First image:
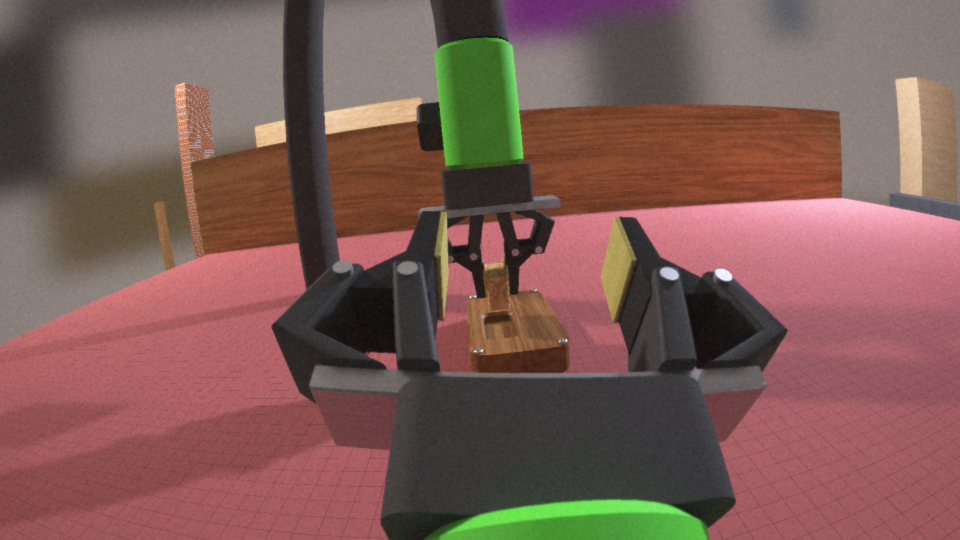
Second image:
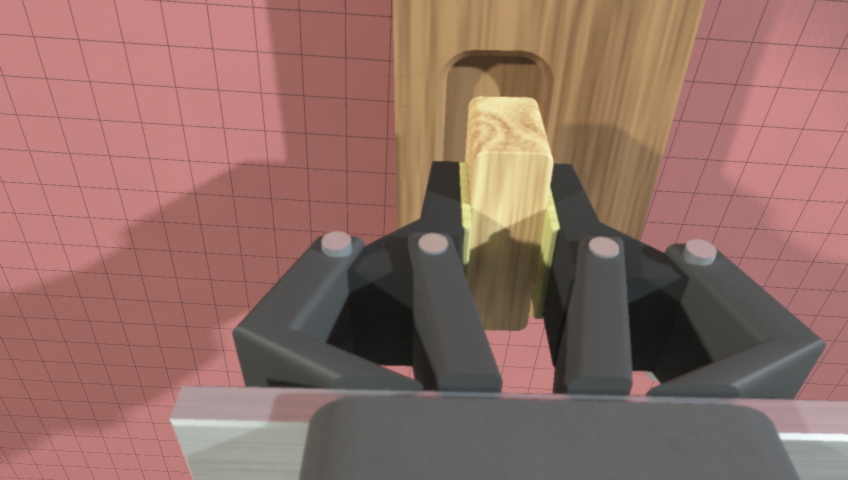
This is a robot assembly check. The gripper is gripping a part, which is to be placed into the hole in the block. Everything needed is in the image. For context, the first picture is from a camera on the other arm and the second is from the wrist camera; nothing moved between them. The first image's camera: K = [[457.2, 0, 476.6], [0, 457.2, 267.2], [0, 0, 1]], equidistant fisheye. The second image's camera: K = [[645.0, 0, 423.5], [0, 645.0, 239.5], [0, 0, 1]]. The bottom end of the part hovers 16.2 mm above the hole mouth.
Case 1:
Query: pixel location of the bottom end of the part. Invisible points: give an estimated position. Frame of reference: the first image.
(497, 300)
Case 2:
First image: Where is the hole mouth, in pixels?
(499, 324)
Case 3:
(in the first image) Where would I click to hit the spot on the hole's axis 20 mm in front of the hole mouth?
(497, 296)
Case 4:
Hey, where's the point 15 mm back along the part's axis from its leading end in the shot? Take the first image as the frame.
(495, 279)
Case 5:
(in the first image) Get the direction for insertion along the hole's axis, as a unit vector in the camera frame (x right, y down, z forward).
[0.10, 0.97, 0.22]
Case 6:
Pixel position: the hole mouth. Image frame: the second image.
(488, 161)
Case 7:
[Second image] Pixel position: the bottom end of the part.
(495, 188)
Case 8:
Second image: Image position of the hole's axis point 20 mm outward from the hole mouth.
(494, 210)
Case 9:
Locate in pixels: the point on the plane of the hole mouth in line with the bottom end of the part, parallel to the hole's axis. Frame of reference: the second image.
(490, 150)
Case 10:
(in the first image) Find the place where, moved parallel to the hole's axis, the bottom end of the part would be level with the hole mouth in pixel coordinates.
(499, 322)
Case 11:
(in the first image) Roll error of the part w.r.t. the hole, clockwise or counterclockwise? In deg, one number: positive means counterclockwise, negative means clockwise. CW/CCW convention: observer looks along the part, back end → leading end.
0
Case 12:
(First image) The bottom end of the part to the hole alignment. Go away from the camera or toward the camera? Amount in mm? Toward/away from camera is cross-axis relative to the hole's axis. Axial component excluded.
3 mm toward
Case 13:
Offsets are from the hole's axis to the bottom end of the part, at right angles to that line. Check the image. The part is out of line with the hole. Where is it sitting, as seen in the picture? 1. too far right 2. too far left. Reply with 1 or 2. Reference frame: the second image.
1
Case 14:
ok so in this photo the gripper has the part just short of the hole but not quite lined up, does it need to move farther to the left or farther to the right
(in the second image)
farther to the left
